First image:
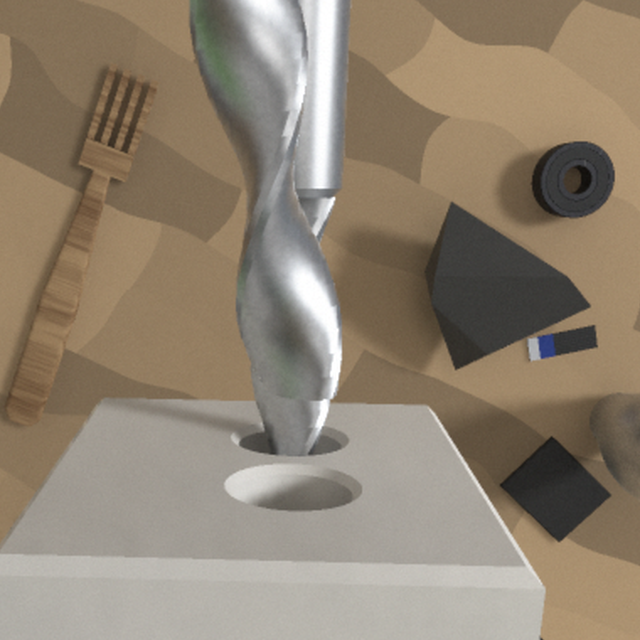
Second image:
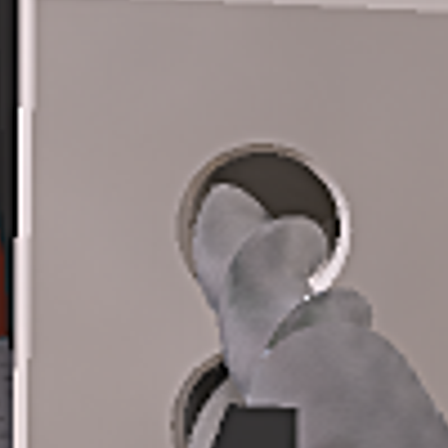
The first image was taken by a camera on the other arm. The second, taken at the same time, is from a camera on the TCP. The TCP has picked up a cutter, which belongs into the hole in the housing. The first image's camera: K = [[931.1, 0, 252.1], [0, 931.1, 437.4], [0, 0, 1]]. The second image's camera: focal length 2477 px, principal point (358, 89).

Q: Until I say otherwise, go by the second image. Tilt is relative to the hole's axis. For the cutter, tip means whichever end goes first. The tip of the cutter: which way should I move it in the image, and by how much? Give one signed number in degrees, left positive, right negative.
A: -10°
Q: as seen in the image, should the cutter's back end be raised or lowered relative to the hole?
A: it should be lowered.
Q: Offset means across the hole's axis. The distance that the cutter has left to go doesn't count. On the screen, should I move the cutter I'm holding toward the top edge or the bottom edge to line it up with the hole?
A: bottom
